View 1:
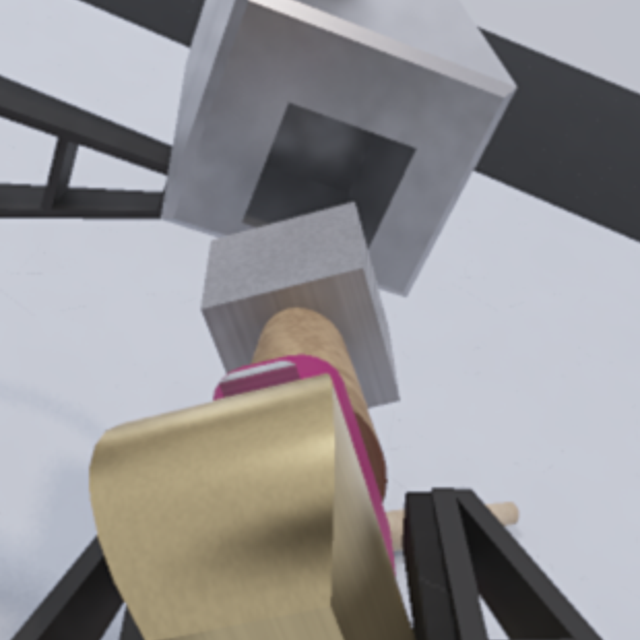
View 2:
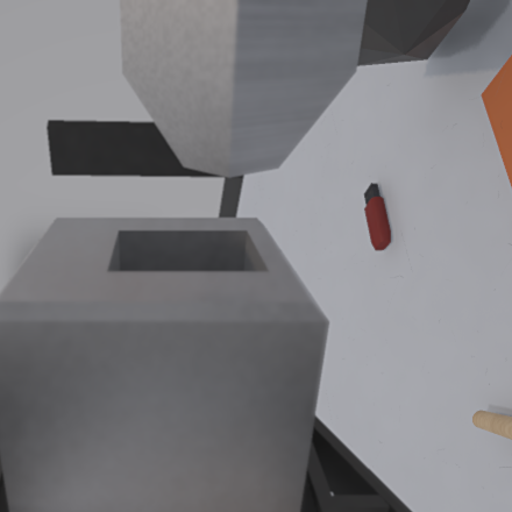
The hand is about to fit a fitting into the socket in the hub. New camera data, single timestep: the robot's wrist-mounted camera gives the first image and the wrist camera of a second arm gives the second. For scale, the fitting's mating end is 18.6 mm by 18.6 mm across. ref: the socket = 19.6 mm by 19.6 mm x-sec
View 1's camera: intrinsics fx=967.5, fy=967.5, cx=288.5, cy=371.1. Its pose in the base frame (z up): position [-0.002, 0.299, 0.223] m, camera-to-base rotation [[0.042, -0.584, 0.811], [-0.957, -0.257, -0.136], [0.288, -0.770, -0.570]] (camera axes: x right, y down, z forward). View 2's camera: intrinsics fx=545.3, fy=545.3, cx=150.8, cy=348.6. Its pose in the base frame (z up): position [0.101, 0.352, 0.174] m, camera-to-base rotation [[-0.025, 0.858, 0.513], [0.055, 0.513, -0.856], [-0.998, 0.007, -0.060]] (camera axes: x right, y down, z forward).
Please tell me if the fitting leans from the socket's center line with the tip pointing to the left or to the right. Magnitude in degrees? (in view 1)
Right, 2°

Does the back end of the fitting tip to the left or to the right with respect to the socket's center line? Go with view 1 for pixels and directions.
Left

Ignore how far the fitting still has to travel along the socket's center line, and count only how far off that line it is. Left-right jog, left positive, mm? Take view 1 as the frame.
-4.7 mm

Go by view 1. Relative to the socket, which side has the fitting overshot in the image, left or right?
Left

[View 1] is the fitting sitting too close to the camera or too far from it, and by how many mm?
too far from the camera, 3.4 mm

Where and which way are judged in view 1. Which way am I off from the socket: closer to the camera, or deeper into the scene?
Deeper into the scene.

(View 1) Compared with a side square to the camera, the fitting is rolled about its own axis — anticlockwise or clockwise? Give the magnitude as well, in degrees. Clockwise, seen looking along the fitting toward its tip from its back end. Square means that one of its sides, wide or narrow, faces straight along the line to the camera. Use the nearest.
Anticlockwise, 15°

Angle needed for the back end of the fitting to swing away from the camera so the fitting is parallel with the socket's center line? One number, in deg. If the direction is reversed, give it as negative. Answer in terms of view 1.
1

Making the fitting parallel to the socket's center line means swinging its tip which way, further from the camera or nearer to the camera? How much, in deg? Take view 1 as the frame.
Nearer, 1°

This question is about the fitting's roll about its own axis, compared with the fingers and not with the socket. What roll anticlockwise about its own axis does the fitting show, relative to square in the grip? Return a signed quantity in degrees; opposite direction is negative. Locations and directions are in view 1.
15
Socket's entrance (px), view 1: (327, 186)
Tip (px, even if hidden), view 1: (301, 247)
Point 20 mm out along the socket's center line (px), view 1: (337, 252)
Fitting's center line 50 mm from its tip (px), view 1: (306, 486)
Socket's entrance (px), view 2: (184, 248)
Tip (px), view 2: (230, 167)
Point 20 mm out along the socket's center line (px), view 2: (188, 86)
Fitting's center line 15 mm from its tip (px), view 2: (238, 26)
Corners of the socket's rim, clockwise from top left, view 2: (118, 230), (246, 230), (269, 271), (107, 271)
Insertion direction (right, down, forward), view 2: [0.01, 0.89, 0.45]
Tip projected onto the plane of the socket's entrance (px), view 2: (225, 254)
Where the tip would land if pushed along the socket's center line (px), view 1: (297, 211)

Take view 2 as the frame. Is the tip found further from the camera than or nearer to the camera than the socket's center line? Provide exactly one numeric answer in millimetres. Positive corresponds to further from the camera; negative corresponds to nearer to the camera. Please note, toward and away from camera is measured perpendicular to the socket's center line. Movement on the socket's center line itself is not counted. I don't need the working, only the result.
-2.1

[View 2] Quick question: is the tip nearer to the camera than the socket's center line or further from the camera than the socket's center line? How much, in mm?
Nearer, 2.1 mm
